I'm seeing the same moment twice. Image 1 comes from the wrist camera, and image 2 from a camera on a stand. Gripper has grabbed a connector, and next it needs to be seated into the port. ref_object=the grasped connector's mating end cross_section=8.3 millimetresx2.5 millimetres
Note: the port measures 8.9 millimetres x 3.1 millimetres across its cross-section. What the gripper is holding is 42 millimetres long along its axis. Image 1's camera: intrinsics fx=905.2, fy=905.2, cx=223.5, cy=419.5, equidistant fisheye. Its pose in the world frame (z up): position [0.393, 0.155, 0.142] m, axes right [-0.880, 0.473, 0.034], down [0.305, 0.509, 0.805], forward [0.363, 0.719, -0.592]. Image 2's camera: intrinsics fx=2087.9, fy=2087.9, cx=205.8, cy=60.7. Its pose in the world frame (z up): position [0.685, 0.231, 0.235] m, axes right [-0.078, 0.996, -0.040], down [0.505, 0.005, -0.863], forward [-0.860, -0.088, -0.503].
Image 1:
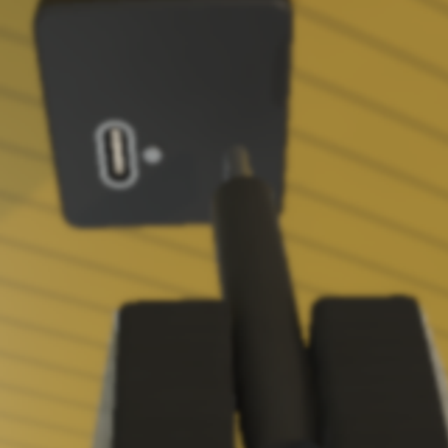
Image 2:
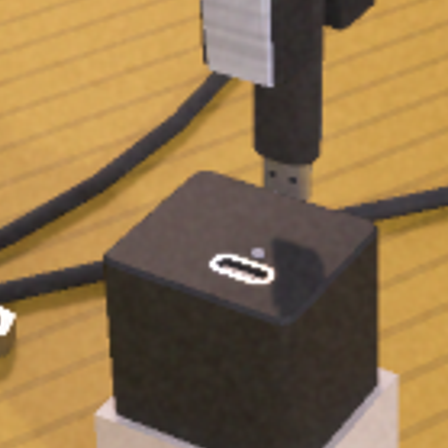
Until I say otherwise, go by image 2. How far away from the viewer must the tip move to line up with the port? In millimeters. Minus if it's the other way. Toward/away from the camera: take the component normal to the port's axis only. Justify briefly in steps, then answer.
Image 2: tip at (286, 192), port at (242, 269)
Image 1: tip at (235, 172), port at (117, 155)
Let g be the gap along the axis, d the offset away from image 2's camera, and s the offset to the right in image 2
s ≈ 7.0 mm
In image 2 it looks 11.4 mm out along the axis: 0.81 g + 0.59 d - 0.01 s = 11.4
In image 1 it looks 0.8 mm out along the axis: 0.6 g - 0.52 d + 0.6 s = 0.8
Solving: g = 5.1 mm, d = 12.4 mm
Answer: -12.4

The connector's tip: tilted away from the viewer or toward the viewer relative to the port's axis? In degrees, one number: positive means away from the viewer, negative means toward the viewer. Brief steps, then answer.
If it were straight, the connector would be seen about 56° from end-on
It's seen about 59° from end-on
Its rear end leans 59 - 56 = 3° away from the viewer, so its tip points toward the viewer
Answer: -3

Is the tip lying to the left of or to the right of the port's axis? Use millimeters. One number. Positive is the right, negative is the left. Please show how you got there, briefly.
Tip at (286, 192), port at (242, 269)
Gap along the axis ≈ 5.1 mm
Pushed straight in, it lands at (287, 220)
Its miss has a component of 46.5 px to the right
Scale that way ≈ 6.62 px/mm
Offset = 46.5 / 6.62 = 7.0 mm
Answer: 7.0

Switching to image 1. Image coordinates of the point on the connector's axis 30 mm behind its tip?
(268, 365)

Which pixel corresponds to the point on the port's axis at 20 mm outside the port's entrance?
(107, 266)

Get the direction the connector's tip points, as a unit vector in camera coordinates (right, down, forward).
[-0.10, -0.80, 0.59]

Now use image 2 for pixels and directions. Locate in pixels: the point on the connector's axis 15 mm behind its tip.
(287, 105)

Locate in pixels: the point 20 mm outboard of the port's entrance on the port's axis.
(238, 156)

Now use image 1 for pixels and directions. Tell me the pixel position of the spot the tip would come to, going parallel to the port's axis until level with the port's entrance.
(233, 146)
